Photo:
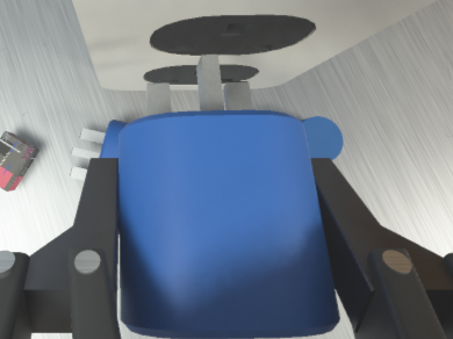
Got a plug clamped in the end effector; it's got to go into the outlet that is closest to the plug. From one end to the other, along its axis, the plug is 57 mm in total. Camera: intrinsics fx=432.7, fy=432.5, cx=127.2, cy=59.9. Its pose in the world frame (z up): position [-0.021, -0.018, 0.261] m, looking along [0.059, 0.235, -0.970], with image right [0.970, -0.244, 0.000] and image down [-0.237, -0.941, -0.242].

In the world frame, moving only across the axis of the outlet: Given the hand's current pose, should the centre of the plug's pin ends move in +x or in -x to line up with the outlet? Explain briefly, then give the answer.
Move right ≈ 7.5 mm, along [0.95, -0.23, 0.21]
Move away from the camera ≈ 3.8 mm, along [0.20, -0.05, -0.98]
x: 7.5 × 0.95 + 3.8 × 0.2 = 7.9 mm
Answer: +x

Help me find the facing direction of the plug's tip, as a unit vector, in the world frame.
[0.22, 0.96, -0.17]

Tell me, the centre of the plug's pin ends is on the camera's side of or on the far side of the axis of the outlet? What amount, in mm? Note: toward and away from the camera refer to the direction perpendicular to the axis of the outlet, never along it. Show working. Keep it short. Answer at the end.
Tip at (201, 71), outlet at (228, 38)
Gap along the axis ≈ 9.4 mm
Pushed straight in, it lands at (200, 36)
Its miss has a component of 4.0 px towards the camera
Scale that way ≈ 1.06 px/mm
Offset = 4.0 / 1.06 = 3.8 mm
Answer: camera's side, 3.8 mm

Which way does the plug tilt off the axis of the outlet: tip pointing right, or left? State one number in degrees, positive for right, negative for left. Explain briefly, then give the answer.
Tip at (201, 71)
50 mm back along its center line: (222, 286)
If it were straight, that would be at (213, 280)
The difference has a component of 9.5 px right
At about 4.55 px/mm, that's 9.5 / 4.55 = 2.1 mm
Its back end leans asin(2.1 / 50) = 2° that way, so its tip points left
Answer: -2

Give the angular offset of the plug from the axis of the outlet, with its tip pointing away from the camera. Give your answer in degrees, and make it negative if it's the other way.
9

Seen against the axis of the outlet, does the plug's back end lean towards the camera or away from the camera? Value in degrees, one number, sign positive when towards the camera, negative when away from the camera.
9

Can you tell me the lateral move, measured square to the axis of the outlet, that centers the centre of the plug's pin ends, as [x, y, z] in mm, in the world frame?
[7.9, -1.9, -2.1]
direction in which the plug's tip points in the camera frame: [-0.02, -0.92, 0.40]
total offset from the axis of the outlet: 8.4 mm
